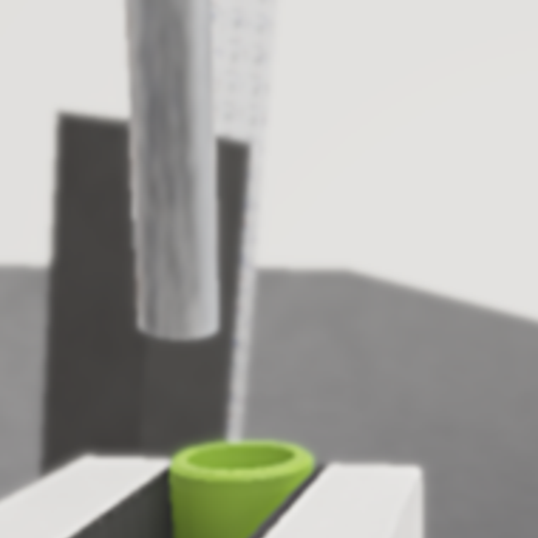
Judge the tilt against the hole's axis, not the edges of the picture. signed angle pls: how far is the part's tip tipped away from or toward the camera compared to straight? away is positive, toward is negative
+12.1°
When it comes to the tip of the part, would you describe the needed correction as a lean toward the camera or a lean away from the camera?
Toward
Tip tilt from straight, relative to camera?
12.1° away from the camera.
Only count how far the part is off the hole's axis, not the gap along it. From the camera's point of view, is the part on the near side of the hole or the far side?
The near side.
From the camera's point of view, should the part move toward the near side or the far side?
Toward the far side.
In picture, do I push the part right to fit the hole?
Yes
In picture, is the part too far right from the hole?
No
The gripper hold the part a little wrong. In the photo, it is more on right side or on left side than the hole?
Left side
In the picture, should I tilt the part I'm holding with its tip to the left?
No
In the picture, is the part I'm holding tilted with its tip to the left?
Yes
